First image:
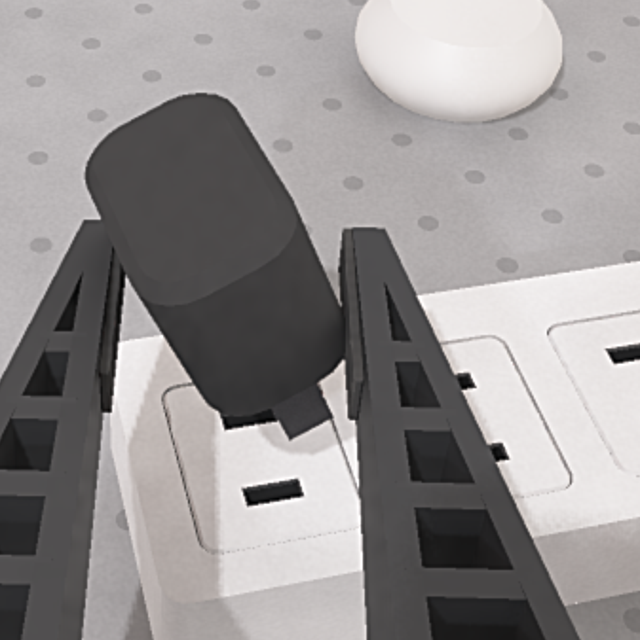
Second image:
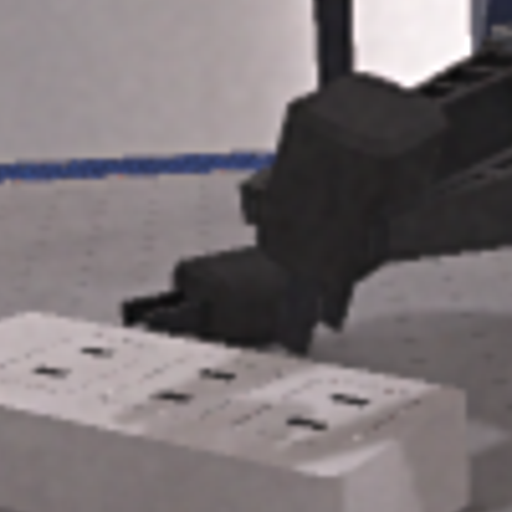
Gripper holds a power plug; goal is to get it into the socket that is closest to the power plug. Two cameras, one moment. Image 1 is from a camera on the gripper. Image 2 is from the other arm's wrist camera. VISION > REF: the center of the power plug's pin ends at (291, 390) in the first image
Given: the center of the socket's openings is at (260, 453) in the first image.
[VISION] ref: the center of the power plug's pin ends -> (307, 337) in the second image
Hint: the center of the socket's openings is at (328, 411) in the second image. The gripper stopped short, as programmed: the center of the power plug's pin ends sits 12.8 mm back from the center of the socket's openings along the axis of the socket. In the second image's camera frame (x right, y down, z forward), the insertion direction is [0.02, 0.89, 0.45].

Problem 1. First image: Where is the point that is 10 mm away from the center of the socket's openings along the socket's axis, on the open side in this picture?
(265, 408)
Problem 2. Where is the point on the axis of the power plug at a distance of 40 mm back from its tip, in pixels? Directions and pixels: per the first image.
(185, 193)
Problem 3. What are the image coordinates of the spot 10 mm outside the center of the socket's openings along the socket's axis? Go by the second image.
(324, 355)
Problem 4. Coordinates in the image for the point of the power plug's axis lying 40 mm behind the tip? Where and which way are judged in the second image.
(369, 115)
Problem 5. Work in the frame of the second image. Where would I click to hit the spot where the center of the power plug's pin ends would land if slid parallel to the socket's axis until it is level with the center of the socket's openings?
(312, 408)
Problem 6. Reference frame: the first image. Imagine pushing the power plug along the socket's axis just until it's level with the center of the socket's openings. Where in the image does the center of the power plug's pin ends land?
(284, 449)
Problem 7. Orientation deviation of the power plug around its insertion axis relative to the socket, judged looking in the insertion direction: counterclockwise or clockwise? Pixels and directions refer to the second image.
counterclockwise
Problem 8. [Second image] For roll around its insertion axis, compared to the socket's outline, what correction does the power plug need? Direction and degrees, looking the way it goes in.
Clockwise 7°
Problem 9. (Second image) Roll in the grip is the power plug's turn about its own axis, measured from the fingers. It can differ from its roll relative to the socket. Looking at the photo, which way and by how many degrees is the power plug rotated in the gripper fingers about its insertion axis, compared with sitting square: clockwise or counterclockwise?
counterclockwise, 23°
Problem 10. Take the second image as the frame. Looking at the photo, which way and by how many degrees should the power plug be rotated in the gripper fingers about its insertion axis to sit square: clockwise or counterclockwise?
clockwise, 23°
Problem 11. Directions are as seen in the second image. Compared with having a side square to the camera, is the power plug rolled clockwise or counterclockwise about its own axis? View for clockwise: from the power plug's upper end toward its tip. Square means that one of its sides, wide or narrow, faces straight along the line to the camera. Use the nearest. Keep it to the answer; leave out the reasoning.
Clockwise
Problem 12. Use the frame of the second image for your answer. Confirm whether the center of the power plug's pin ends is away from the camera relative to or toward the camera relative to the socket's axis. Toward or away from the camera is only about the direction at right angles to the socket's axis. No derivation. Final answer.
Away
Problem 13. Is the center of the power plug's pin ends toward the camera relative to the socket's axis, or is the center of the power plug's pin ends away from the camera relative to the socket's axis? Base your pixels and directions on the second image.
Away
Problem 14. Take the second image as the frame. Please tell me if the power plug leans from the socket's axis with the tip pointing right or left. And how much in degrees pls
Left, 17°
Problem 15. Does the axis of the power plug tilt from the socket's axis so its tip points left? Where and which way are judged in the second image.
Yes
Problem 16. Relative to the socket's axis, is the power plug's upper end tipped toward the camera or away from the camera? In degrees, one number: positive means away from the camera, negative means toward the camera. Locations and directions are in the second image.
-13
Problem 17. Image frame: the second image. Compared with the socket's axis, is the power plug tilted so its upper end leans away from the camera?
No
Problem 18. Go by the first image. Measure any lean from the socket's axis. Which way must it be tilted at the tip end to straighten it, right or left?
left
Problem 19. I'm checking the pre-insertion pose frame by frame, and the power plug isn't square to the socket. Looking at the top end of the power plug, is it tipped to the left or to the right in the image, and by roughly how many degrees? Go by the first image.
To the left, about 20°
